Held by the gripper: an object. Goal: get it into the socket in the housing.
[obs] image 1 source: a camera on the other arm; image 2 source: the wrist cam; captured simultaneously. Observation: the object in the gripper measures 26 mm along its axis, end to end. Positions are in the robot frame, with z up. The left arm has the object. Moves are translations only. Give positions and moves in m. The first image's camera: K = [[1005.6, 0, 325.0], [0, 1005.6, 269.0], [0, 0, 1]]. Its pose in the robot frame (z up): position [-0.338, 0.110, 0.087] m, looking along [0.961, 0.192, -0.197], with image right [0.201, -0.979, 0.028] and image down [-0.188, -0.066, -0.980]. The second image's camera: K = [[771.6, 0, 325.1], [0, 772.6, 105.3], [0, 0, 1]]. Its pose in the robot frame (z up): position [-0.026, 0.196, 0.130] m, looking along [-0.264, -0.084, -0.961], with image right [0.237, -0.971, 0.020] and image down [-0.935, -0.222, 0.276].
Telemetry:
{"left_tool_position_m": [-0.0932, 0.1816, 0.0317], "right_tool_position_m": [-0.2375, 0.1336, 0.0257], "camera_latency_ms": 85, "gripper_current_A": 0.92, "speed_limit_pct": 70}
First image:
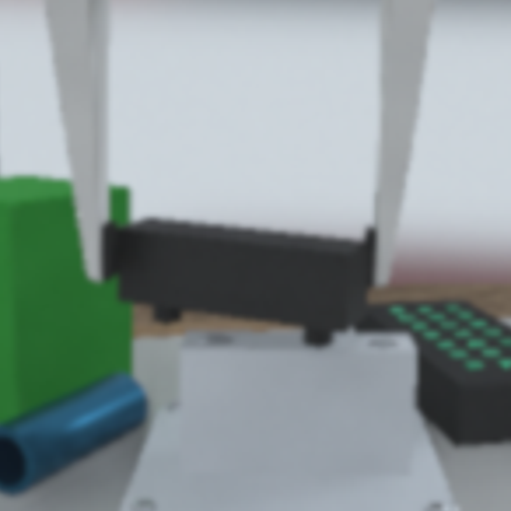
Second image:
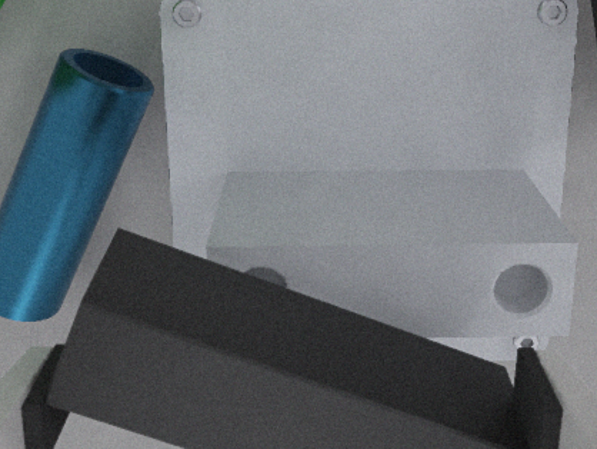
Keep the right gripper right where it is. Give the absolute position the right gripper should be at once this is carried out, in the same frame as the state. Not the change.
[-0.2375, 0.1336, 0.0257]
